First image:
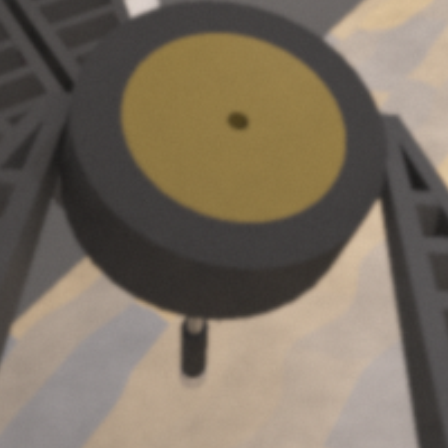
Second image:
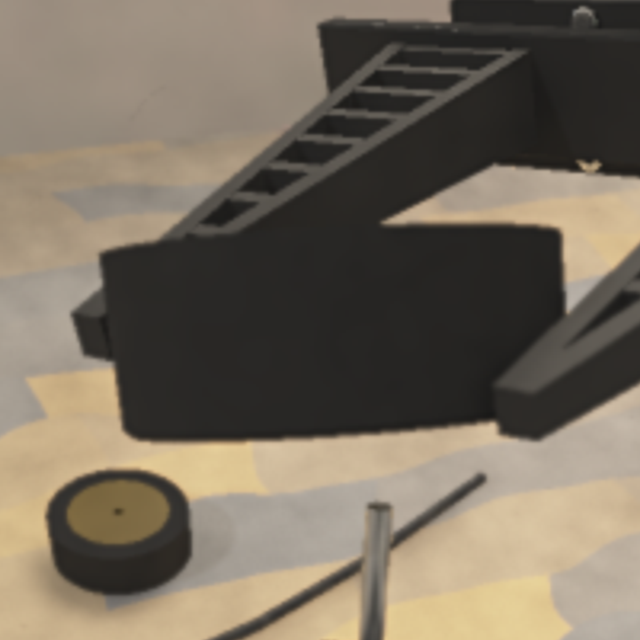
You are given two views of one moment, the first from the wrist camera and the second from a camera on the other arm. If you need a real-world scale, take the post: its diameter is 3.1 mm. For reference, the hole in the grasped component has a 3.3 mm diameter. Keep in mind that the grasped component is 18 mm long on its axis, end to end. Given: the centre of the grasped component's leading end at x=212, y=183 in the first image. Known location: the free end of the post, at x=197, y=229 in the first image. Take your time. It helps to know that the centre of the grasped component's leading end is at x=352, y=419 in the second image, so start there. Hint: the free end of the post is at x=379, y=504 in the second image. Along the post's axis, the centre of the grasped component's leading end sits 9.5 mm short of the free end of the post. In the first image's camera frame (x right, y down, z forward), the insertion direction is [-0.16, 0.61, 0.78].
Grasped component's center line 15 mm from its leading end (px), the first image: x=233, y=133
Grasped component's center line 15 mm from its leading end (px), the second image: x=339, y=277
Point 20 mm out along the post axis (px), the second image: x=391, y=323
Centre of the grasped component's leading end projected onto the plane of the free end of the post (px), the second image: x=348, y=505
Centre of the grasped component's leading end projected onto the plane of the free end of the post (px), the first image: x=210, y=212
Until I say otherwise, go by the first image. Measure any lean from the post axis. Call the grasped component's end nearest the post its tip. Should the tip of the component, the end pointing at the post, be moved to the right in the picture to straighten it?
Yes
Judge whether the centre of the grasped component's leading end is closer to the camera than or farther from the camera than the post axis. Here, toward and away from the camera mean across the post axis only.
Farther
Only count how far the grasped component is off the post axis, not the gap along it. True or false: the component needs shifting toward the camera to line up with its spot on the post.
True
